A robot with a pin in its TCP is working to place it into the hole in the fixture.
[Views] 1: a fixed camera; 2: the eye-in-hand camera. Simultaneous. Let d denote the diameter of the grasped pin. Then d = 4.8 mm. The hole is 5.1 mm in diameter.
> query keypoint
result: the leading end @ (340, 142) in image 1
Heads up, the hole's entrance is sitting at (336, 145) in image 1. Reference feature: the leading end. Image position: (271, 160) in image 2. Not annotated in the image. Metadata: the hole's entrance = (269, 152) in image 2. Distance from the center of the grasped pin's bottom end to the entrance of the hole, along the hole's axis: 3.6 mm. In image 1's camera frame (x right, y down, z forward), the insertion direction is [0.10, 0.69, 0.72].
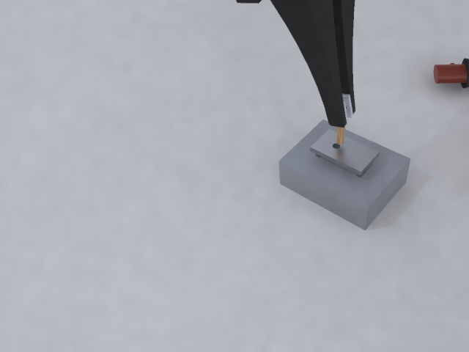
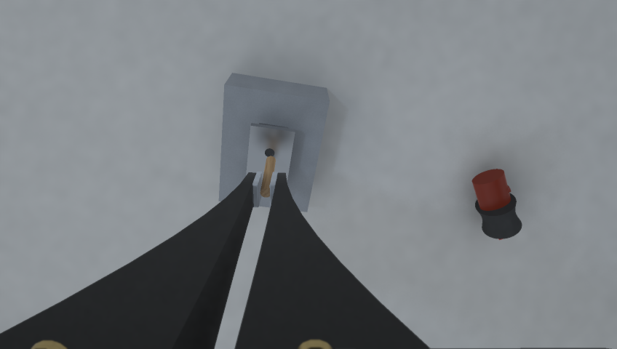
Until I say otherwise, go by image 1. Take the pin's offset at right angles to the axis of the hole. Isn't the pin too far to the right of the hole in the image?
Yes
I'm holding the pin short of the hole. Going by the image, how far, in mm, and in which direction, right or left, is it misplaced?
3 mm, right
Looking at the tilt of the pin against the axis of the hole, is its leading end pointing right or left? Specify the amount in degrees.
0.3° left
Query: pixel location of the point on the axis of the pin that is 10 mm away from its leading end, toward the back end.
(341, 131)
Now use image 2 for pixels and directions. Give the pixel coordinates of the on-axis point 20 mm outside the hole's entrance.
(266, 172)
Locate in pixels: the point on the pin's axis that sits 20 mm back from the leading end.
(267, 180)
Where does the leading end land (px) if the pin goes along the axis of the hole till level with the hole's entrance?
(271, 157)
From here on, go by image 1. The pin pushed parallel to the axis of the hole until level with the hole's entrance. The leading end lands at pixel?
(340, 146)
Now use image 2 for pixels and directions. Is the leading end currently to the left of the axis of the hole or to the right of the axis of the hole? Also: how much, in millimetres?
1 mm right
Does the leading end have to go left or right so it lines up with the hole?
left
